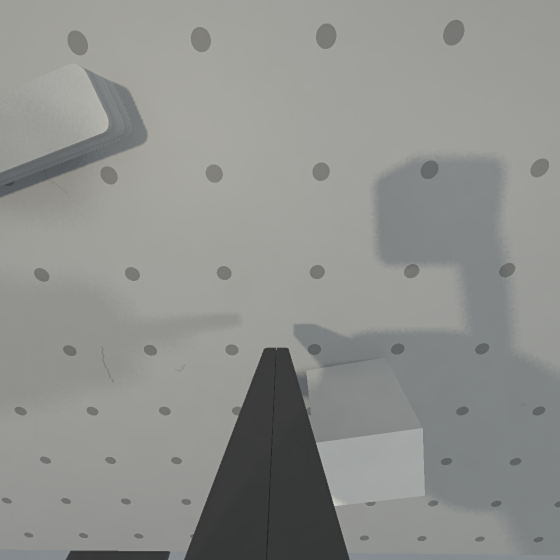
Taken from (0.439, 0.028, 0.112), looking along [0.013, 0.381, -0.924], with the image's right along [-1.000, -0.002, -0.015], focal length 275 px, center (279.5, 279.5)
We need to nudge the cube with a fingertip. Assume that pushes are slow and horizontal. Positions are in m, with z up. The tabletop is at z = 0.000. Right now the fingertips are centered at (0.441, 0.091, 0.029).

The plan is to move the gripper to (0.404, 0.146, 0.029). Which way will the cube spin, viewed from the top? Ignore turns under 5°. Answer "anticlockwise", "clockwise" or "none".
anticlockwise

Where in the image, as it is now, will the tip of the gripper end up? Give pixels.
(360, 455)

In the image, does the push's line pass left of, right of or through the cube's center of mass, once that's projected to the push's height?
Left of it

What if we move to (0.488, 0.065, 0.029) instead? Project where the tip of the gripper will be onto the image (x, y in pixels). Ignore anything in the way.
(137, 286)

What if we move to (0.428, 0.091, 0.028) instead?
(312, 351)

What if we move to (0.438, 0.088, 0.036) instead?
(287, 359)
